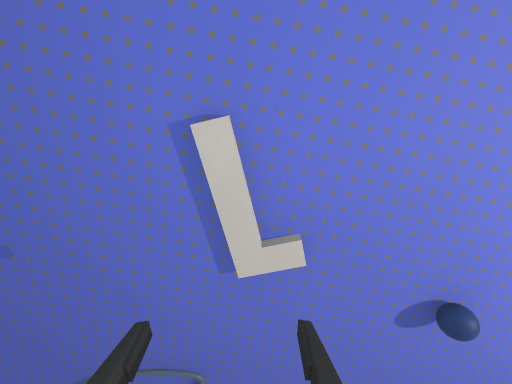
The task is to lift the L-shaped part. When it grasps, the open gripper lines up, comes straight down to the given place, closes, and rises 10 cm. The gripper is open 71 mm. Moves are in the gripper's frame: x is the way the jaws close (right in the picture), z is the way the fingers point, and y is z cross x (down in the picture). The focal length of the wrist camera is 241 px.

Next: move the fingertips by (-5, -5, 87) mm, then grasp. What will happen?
The fingers miss it, and close on air.

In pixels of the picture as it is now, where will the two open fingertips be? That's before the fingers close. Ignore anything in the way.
(187, 228) and (274, 227)
